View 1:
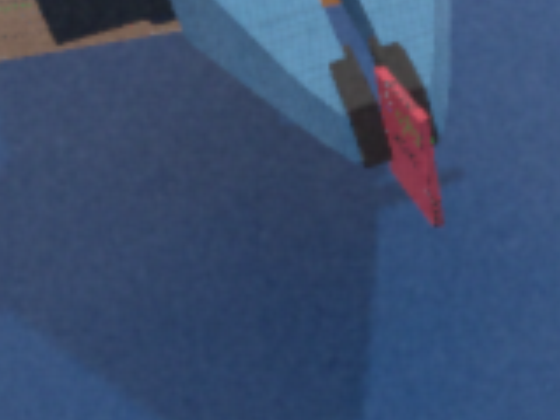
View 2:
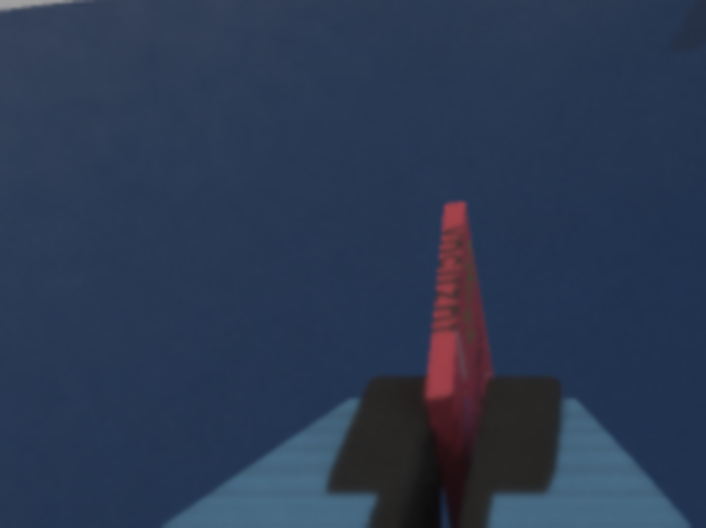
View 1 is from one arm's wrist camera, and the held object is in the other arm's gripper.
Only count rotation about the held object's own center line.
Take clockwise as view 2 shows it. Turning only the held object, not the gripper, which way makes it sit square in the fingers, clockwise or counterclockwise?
Clockwise

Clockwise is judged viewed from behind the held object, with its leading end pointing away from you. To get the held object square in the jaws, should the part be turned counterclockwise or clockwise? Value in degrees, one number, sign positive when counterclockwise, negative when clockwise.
-7

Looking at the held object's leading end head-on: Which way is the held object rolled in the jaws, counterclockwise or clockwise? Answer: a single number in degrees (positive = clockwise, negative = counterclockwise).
7
